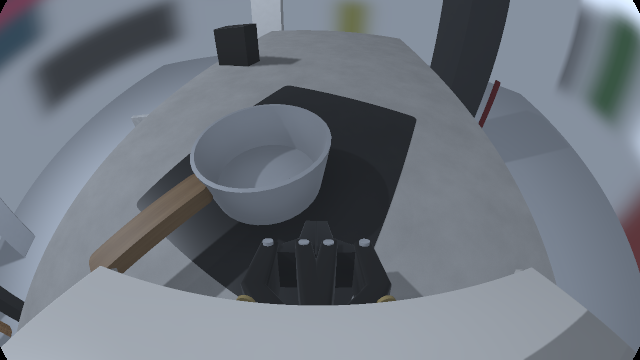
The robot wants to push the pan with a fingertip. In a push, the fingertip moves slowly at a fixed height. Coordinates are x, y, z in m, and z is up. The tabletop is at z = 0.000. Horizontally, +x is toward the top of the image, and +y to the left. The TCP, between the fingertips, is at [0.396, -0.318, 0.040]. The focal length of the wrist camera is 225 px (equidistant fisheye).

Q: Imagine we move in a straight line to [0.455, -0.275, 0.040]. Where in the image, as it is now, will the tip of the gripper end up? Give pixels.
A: [260, 164]

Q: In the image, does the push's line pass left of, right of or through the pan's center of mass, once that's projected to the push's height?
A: Through it

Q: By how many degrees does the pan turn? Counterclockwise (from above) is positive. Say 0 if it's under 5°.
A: 0
